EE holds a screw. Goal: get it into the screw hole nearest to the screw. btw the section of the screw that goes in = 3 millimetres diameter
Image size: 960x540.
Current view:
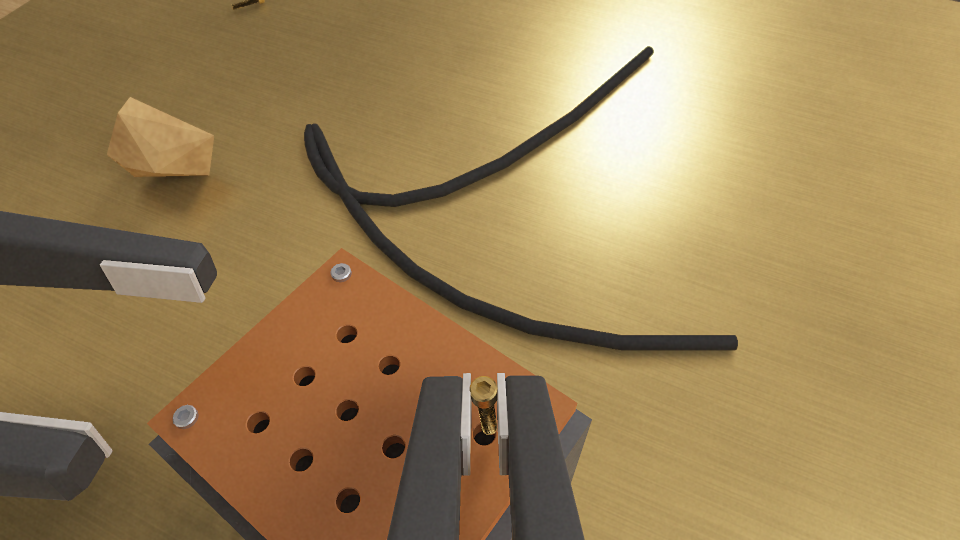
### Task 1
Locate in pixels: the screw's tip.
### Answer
[489, 427]

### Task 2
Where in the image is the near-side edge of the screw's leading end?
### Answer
[489, 435]

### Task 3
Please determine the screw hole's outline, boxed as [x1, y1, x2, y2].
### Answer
[472, 423, 495, 445]

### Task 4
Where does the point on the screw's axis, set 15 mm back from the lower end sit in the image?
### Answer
[484, 393]

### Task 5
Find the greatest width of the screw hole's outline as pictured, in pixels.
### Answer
23 px

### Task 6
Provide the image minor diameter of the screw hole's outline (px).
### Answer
22 px

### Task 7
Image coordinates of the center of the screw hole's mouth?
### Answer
[484, 434]

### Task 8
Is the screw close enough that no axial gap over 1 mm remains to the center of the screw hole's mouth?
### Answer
no

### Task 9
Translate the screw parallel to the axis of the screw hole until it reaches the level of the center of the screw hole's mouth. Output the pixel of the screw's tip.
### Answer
[489, 434]

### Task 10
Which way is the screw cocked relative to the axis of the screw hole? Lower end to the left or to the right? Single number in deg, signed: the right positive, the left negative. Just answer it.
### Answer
+3

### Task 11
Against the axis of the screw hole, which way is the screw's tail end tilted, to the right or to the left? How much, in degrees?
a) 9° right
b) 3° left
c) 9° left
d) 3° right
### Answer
b

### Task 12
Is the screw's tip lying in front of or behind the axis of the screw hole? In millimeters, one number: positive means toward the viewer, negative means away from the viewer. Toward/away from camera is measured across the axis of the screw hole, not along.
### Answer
0

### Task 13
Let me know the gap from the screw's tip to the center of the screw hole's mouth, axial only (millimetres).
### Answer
3 mm
